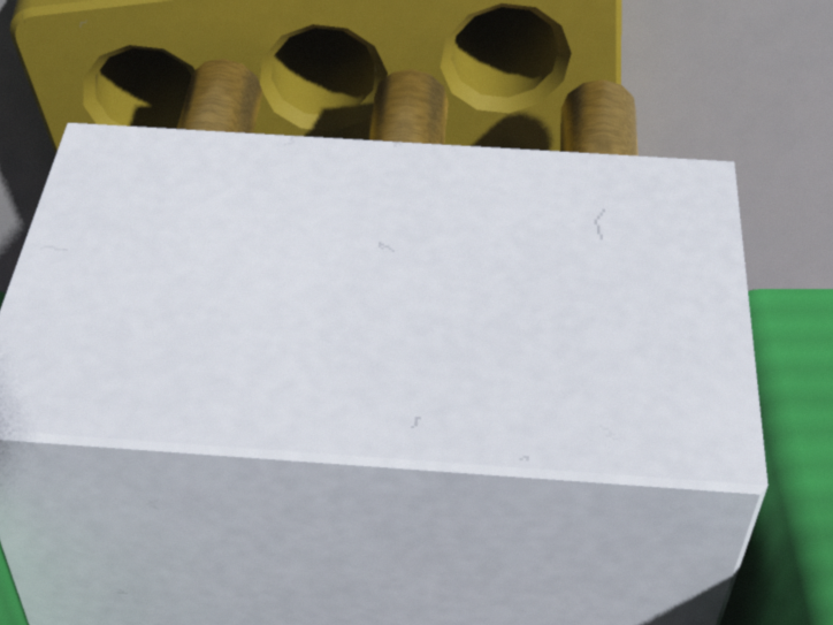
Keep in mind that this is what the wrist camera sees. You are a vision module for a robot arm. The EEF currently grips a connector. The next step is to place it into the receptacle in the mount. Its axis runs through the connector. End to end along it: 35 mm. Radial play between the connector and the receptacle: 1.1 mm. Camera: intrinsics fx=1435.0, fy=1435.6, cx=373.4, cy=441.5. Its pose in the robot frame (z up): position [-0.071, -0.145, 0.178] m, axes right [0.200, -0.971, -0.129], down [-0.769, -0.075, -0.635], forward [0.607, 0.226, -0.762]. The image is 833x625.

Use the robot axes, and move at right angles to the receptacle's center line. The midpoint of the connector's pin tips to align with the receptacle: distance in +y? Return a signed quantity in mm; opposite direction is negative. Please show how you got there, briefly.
Move right ≈ -4.9 mm, along [0.20, -0.97, -0.13]
Move away from the camera ≈ 0.6 mm, along [-0.03, 0.13, -0.99]
y: -4.9 × -0.97 + 0.6 × 0.13 = 4.8 mm
=> 4.8
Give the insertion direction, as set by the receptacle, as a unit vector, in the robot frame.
[0.98, 0.20, 0.00]
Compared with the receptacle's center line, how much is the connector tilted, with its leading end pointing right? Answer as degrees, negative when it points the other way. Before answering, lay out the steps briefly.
Leading end at x=409, y=173
30 mm back along its center line: x=367, y=532
If it were straight, that would be at x=417, y=532
The difference has a component of 50.4 px left
At about 18.44 px/mm, that's 50.4 / 18.44 = 2.7 mm
Its rear end leans asin(2.7 / 30) = 5° that way, so its leading end points right
=> 5
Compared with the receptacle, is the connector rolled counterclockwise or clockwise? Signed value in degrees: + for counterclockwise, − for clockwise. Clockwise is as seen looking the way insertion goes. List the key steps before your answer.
Across its leading end, its midline runs from x=209, y=161 to x=612, y=185
Matched to the receptacle, that would run from x=213, y=181 to x=614, y=164
So it's rolled about 7° clockwise
=> -7
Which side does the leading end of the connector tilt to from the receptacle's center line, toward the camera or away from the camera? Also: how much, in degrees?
0°
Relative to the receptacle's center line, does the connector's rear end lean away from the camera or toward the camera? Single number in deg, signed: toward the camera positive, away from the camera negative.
0
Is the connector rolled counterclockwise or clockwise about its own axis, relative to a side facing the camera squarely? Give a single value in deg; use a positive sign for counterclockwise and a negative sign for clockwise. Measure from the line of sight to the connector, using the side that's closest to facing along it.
4
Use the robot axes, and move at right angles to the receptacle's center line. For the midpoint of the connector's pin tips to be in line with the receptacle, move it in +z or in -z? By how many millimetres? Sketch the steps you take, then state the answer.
Move right ≈ -4.9 mm, along [0.20, -0.97, -0.13]
Move away from the camera ≈ 0.6 mm, along [-0.03, 0.13, -0.99]
z: -4.9 × -0.13 + 0.6 × -0.99 = 0.0 mm
=> 0.0 mm
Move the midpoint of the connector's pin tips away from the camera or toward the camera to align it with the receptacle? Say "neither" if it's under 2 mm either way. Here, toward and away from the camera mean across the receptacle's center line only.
neither
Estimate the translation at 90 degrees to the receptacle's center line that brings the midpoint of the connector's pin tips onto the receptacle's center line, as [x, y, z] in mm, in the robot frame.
[-1.0, 4.9, 0.1]
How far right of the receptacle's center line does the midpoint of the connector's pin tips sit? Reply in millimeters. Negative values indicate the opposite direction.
4.9
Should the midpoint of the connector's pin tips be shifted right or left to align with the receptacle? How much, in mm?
left, 4.9 mm
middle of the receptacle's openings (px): x=336, y=151
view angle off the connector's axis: 40°
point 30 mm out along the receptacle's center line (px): x=327, y=495
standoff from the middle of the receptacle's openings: 2.9 mm
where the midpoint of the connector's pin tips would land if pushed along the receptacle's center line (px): x=408, y=145
